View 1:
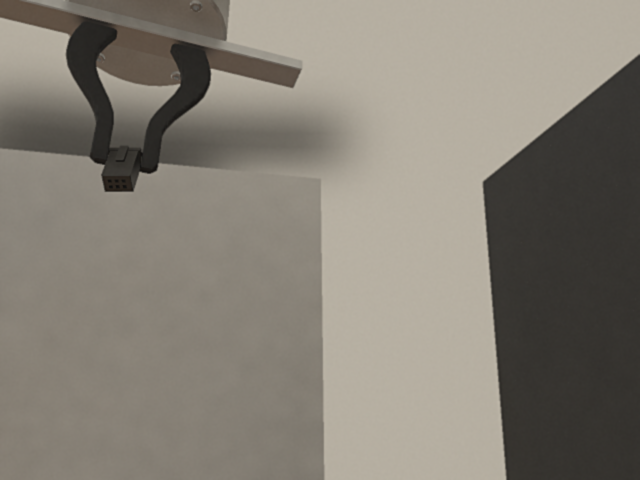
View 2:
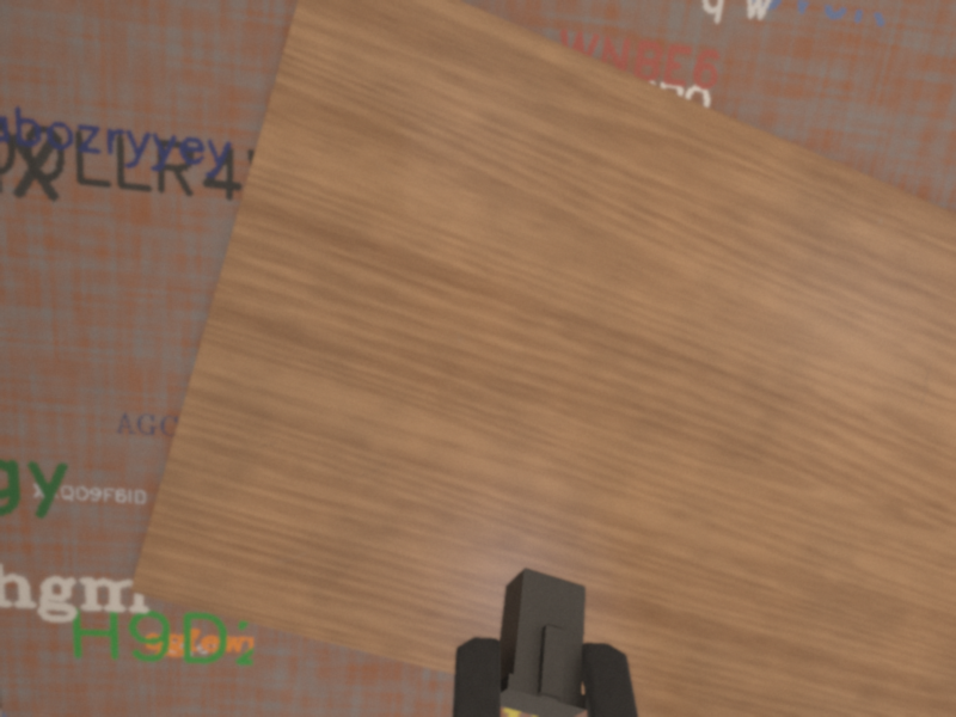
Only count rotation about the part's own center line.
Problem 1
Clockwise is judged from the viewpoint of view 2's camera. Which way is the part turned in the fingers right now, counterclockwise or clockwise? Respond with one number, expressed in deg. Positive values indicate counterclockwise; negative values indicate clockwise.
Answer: -18.6
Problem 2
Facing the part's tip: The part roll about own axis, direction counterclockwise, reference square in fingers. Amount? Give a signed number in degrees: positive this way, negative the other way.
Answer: 18.6
